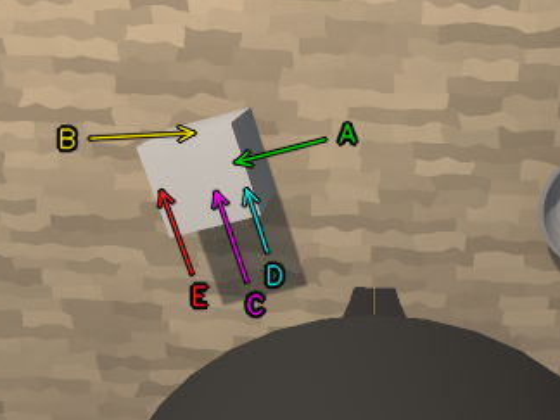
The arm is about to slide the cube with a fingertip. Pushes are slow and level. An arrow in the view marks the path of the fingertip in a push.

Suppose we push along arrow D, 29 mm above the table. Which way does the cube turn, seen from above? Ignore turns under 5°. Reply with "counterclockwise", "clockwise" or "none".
counterclockwise
